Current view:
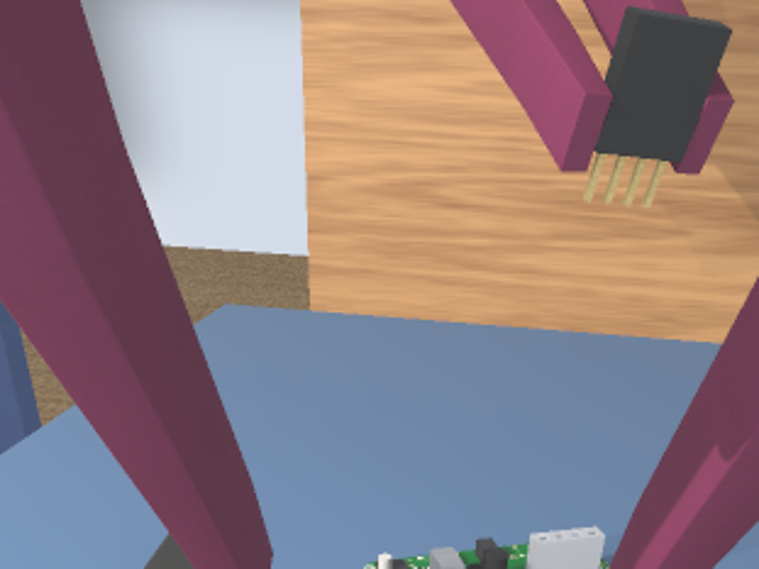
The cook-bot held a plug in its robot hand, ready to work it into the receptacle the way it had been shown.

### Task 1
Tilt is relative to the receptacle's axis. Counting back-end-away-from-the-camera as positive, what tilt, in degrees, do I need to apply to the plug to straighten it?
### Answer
11 degrees

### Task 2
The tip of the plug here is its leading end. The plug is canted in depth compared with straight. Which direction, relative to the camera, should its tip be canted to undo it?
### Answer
Toward the camera

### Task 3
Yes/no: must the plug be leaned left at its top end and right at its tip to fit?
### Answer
yes

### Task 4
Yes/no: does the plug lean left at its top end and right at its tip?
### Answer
no

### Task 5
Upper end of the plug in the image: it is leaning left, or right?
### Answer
right
